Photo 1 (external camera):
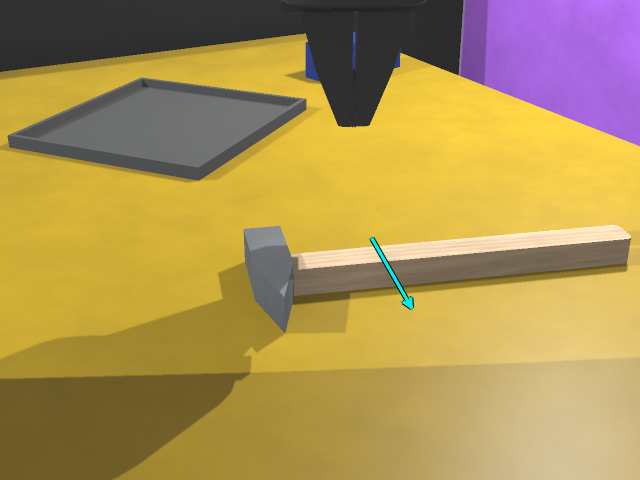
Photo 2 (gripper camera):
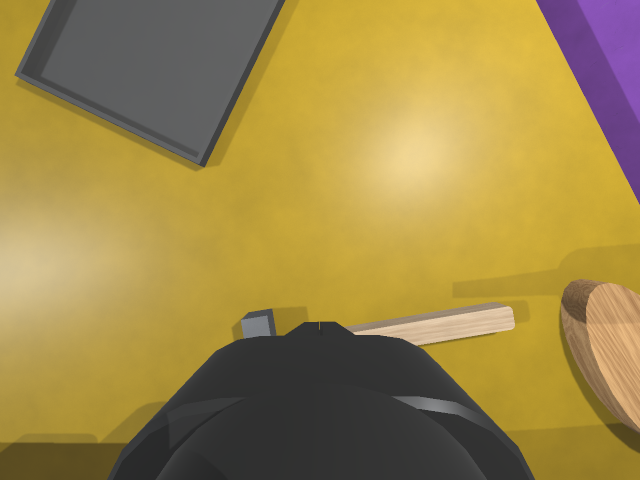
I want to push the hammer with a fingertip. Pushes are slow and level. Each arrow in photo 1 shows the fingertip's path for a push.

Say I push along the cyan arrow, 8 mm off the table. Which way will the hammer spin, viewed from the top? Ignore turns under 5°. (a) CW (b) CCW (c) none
a
